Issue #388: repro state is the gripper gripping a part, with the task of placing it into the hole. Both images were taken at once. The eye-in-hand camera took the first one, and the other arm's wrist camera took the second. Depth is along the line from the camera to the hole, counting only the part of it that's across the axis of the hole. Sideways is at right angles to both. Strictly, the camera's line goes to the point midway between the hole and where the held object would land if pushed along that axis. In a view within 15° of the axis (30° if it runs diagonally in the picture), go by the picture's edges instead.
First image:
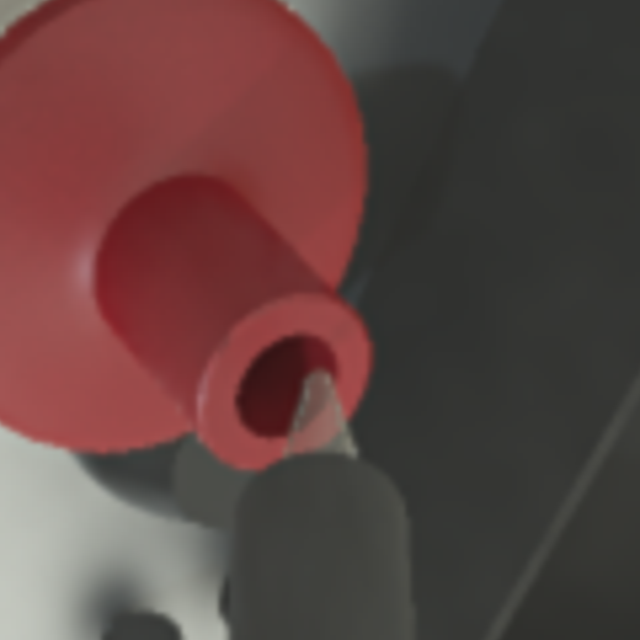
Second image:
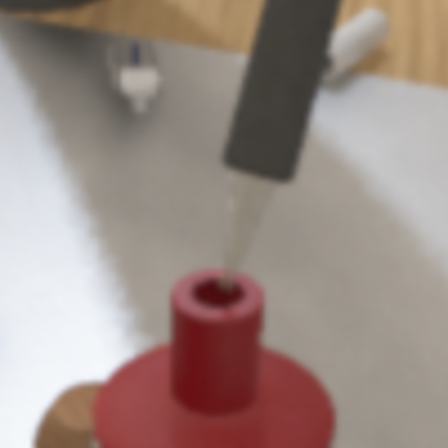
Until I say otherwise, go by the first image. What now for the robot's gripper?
Swing the part's back end 21 deg right and 21 deg away from the camera, pivoting on its tip. Shift the part 2.4 mm left and 0.7 mm away from the camera. Then slide it straight in.
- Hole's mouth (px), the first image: (287, 387)
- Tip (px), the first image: (320, 379)
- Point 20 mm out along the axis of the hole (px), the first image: (407, 521)
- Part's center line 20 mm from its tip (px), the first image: (320, 517)
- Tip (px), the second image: (226, 287)
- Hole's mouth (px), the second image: (218, 293)
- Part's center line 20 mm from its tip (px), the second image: (256, 176)
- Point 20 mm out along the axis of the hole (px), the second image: (221, 195)
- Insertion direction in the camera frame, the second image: [-0.03, 0.82, 0.57]
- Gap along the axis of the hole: 2.8 mm
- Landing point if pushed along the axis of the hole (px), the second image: (225, 300)
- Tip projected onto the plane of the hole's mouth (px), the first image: (304, 361)
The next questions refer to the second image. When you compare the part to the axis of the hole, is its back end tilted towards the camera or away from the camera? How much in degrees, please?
27 deg away
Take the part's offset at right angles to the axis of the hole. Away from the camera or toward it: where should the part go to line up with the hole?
Away from it
